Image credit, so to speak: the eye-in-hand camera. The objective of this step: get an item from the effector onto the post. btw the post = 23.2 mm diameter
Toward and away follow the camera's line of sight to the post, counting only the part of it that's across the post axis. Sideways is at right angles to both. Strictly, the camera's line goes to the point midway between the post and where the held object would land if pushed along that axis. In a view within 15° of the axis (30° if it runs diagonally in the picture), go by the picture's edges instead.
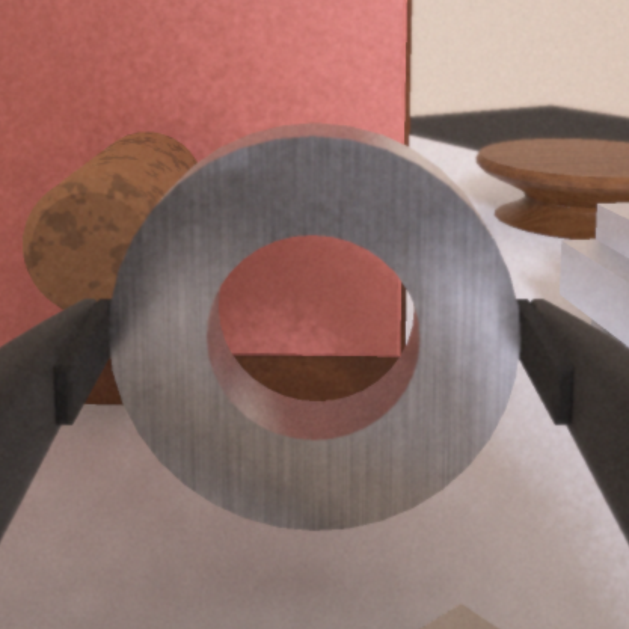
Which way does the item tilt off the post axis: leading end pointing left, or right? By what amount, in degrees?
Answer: right, 1°
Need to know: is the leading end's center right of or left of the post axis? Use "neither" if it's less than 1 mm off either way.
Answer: right
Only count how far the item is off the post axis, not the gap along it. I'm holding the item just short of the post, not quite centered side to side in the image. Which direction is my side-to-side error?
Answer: Rightward.
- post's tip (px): [91, 251]
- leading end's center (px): [315, 308]
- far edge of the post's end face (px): [70, 305]
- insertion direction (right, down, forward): [0.01, -0.14, 0.99]
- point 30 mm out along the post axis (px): [32, 318]
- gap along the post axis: 1.9 mm
